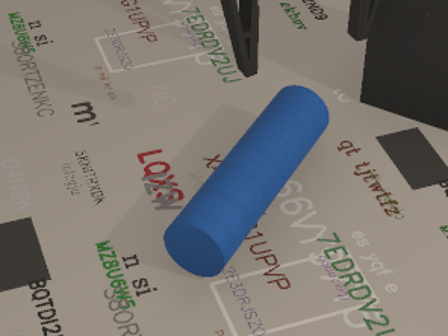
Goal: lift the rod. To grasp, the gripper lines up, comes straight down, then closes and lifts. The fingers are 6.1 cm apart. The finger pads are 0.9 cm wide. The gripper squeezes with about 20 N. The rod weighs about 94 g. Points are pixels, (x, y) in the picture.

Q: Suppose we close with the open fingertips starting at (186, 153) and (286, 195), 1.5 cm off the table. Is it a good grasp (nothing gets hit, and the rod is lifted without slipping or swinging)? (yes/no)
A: yes
